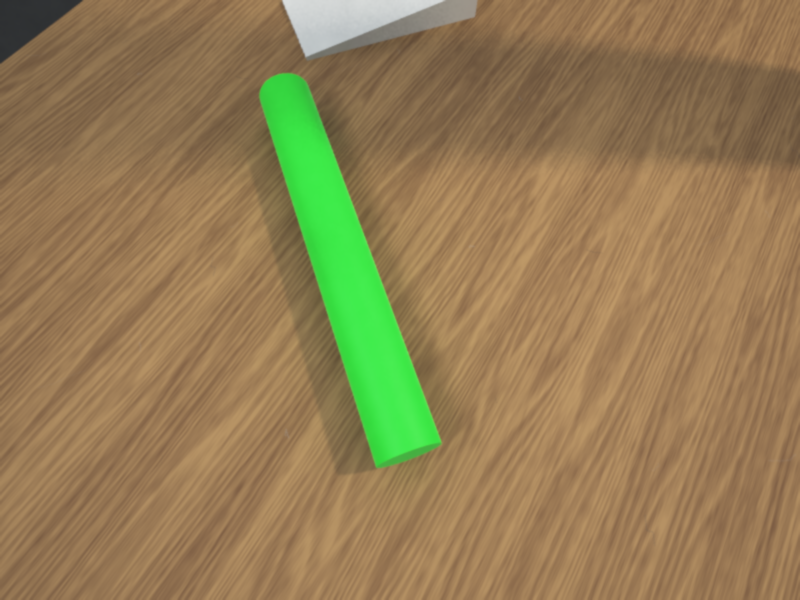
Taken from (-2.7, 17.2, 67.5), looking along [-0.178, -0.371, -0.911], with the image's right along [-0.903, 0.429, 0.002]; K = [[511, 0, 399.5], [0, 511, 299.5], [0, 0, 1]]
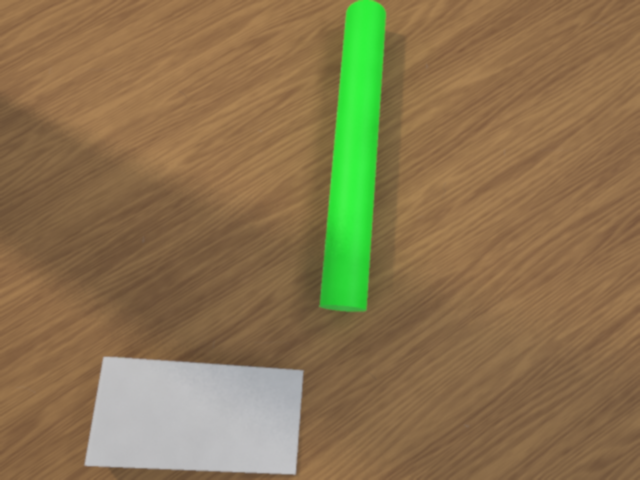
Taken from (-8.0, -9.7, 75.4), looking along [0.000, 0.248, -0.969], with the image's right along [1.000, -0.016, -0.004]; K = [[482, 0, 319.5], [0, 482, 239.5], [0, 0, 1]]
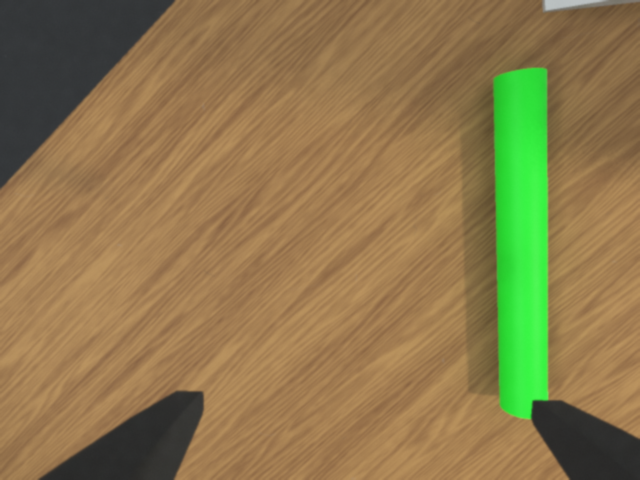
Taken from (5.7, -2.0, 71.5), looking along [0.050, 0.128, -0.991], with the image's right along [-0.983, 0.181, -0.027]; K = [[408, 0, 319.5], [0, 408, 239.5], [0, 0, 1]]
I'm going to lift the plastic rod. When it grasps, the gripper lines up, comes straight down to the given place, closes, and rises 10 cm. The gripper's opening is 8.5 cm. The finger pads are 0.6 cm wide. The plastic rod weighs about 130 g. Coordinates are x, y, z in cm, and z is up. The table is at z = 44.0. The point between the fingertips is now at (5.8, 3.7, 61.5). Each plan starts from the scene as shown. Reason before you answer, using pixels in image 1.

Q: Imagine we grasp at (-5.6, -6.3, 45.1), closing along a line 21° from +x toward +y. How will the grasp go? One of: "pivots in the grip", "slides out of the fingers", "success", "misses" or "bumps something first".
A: Open fingertips: (211, 147) and (323, 67)
Their height above the table: 1.1 cm
Way in: clear.
The fingers overlap it by 1.8 cm from their tips.
They meet a corner or a slope.
That's too steep for friction to hold.
Answer: slides out of the fingers

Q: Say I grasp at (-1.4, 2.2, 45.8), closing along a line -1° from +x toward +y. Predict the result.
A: Open fingertips: (157, 271) and (323, 209)
Their height above the table: 1.8 cm
Way in: a finger hits the plastic rod at (323, 200).
Answer: A finger hits the plastic rod on the way in.

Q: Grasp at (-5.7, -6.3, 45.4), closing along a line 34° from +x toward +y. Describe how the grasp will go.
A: Open fingertips: (224, 151) and (313, 56)
Their height above the table: 1.4 cm
Way in: clear.
The fingers overlap it by 1.5 cm from their tips.
They only catch its edge, so the first finger pushes it aside.
Answer: A finger catches its edge, and pushes it aside.

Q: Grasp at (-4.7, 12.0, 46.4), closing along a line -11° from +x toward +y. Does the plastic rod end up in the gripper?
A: Open fingertips: (287, 409) and (482, 361)
Their height above the table: 2.4 cm
Way in: clear.
The fingers overlap it by 0.5 cm from their tips.
They meet a corner or a slope.
That's too steep for friction to hold.
Answer: No

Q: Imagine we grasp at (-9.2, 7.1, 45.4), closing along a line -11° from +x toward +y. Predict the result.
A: Open fingertips: (344, 282) and (511, 245)
Their height above the table: 1.4 cm
Way in: a finger hits the plastic rod at (339, 264).
Answer: A finger hits the plastic rod on the way in.
